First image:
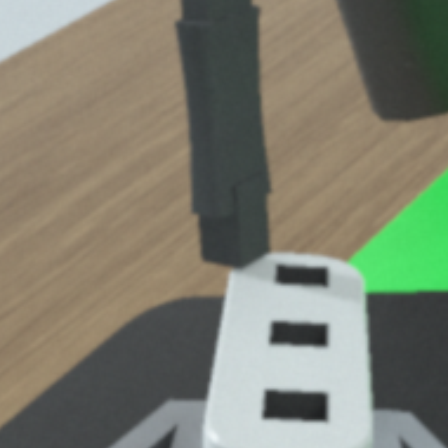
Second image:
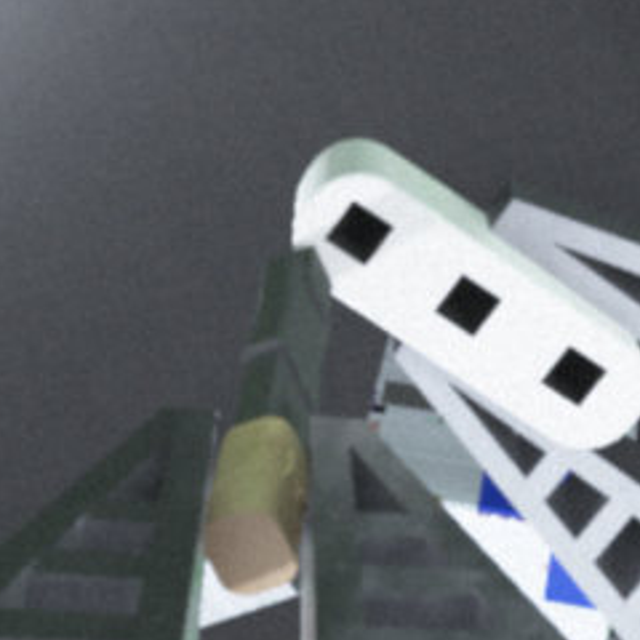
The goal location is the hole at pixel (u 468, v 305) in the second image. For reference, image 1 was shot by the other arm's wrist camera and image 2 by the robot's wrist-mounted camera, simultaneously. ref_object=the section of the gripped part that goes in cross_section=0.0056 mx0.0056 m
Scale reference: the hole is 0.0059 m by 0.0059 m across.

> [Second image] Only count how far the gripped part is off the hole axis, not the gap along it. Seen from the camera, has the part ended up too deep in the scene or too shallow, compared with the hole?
Too shallow

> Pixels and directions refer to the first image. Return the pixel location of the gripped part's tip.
(236, 257)

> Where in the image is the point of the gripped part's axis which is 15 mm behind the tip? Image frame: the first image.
(226, 129)

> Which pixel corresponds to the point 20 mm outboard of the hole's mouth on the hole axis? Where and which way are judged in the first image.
(310, 143)

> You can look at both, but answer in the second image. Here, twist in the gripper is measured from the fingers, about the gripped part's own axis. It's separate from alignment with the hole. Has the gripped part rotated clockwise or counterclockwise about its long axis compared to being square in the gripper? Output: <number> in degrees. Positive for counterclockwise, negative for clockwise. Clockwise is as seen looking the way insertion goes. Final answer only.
27

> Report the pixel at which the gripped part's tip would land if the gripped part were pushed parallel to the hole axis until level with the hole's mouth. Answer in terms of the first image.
(236, 262)

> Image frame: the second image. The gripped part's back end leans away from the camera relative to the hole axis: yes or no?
Yes

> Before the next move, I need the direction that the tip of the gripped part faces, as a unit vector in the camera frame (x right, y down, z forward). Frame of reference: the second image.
[0.07, -0.37, 0.93]

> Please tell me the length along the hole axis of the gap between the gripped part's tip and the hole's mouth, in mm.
1

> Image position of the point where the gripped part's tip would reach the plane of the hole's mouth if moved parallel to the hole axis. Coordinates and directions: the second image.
(301, 269)

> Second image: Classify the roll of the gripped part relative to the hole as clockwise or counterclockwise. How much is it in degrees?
32° clockwise

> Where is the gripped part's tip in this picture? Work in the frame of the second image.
(301, 271)

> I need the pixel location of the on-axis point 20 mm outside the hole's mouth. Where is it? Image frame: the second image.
(483, 373)

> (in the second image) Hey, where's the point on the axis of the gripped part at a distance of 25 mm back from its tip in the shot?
(282, 374)

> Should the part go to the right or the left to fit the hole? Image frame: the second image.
It should go to the right.

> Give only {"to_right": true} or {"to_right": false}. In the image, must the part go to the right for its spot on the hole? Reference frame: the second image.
{"to_right": true}

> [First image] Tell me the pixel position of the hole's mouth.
(299, 333)

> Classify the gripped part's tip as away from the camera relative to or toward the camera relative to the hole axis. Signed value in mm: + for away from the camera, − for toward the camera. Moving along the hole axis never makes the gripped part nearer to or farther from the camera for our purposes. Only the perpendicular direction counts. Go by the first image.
19

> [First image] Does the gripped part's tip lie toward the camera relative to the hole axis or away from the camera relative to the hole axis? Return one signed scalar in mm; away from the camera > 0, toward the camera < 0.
19

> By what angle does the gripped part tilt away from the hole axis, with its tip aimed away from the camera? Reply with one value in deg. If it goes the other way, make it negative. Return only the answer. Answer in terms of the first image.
0

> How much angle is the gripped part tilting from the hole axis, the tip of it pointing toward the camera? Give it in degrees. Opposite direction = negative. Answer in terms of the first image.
0
